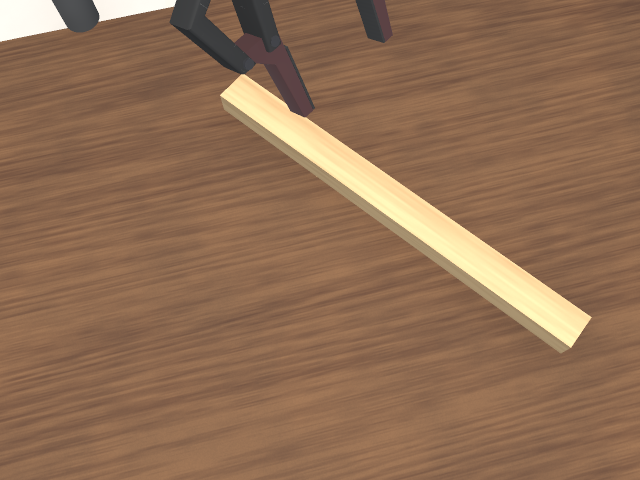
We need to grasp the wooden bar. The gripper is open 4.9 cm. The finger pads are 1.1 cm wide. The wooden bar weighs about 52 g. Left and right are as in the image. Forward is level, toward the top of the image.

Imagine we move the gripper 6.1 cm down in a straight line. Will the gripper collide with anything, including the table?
No.
